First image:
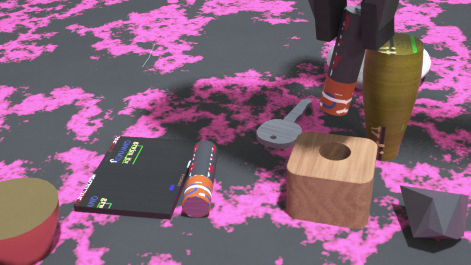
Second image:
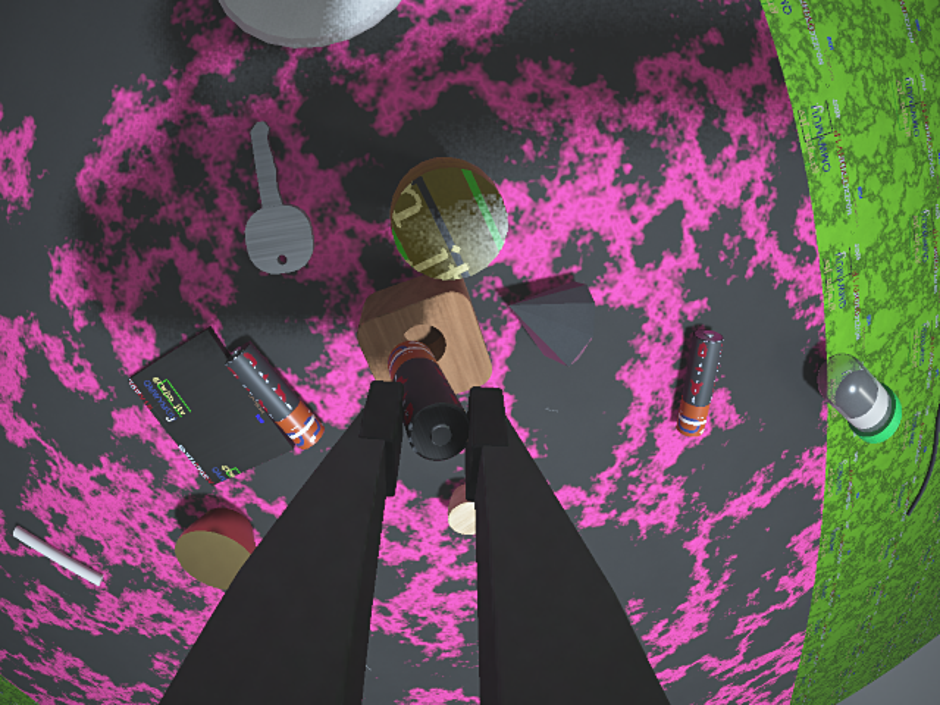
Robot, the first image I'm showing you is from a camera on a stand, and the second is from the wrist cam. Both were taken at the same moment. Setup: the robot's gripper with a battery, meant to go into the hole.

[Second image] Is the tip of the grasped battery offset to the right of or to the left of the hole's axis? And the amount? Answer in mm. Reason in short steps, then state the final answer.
Tip at [410, 362], hole at [423, 345]
Gap along the axis ≈ 21.2 mm
Pushed straight in, it lands at [410, 334]
Its miss has a component of 12.4 px to the left
Scale that way ≈ 2.9 px/mm
Offset = 12.4 / 2.9 = 4.3 mm
So: left, 4.3 mm
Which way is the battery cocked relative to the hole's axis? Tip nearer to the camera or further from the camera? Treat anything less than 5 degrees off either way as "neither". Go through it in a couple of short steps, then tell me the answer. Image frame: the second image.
Tip at [410, 362]
50 mm back along its center line: [440, 433]
If it were straight, that would be at [410, 462]
The difference has a component of 25.7 px nearer to the camera
At about 3.63 px/mm, that's 25.7 / 3.63 = 7.1 mm
Its back end leans asin(7.1 / 50) = 8° that way, so its tip points further from the camera
So: further
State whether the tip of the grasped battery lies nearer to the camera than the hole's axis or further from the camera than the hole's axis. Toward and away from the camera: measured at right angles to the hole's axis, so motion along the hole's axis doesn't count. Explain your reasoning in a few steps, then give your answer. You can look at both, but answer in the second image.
The second image: tip at [410, 362], hole at [423, 345]
The first image: tip at [333, 108], hole at [334, 151]
Let g be the gap along the axis, d the offset away from the second image's camera, and s the offset to the right in the second image
s ≈ -4.3 mm
In the second image it looks 5.0 mm out along the axis: 0.42 g + 0.91 d + 0.03 s = 5.0
In the first image it looks 20.6 mm out along the axis: 0.82 g - 0.51 d - 0.24 s = 20.6
Solving: g = 21.3 mm, d = -4.2 mm
So: nearer
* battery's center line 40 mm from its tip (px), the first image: [354, 31]
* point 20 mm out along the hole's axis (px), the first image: [337, 117]
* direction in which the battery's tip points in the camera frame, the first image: [-0.15, 0.85, 0.50]
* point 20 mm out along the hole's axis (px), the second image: [424, 372]
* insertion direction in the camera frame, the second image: [-0.09, -0.46, 0.88]
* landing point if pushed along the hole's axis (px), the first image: [331, 144]
